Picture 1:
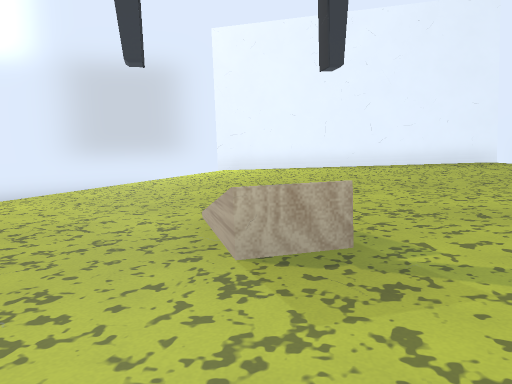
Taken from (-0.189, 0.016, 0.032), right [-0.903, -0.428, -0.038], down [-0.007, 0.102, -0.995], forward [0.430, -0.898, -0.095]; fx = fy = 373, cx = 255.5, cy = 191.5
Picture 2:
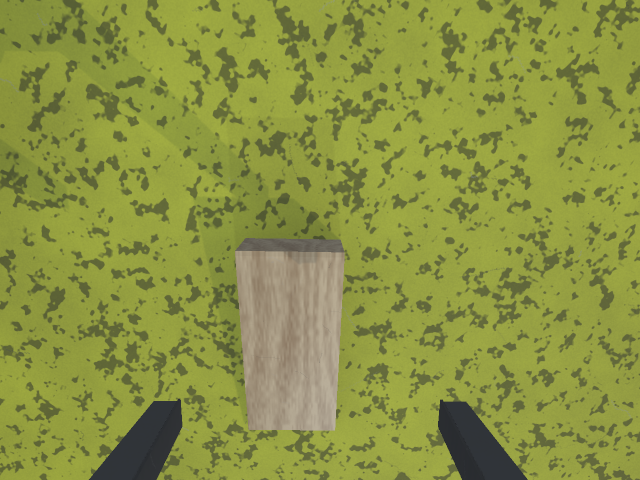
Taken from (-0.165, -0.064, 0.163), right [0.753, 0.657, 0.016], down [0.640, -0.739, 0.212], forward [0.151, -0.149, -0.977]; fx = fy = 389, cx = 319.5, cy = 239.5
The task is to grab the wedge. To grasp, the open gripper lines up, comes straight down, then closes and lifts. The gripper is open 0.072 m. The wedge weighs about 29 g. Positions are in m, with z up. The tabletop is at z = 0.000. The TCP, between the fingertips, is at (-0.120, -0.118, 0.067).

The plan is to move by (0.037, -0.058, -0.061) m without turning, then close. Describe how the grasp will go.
The fingers miss it, and close on air.
